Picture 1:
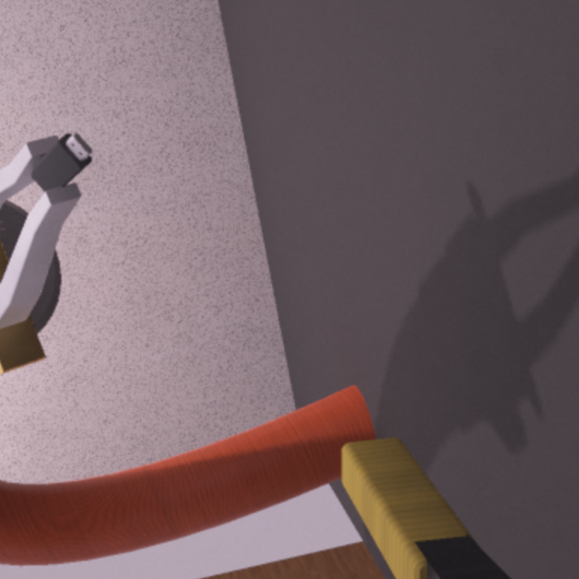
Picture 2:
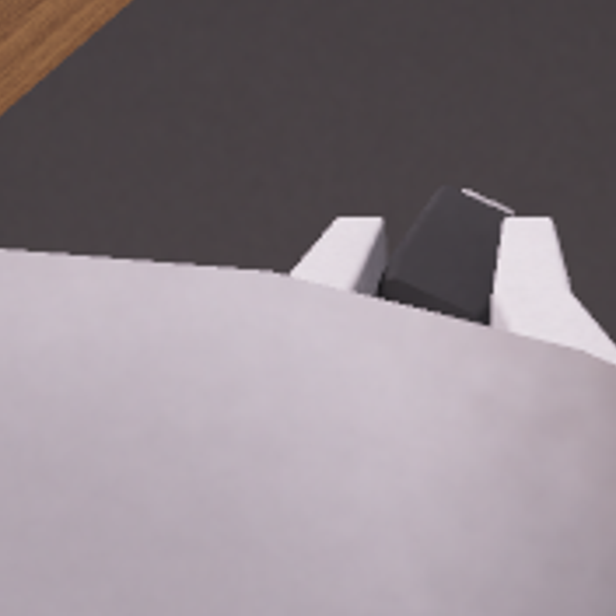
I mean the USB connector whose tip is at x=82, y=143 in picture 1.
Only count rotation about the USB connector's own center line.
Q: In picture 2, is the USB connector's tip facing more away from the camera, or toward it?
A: away
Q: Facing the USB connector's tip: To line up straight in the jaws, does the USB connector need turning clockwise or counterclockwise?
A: clockwise
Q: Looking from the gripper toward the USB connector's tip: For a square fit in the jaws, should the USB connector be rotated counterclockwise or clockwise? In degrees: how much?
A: counterclockwise, 24.2°
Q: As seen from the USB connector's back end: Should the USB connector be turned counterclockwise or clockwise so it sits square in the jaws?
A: counterclockwise
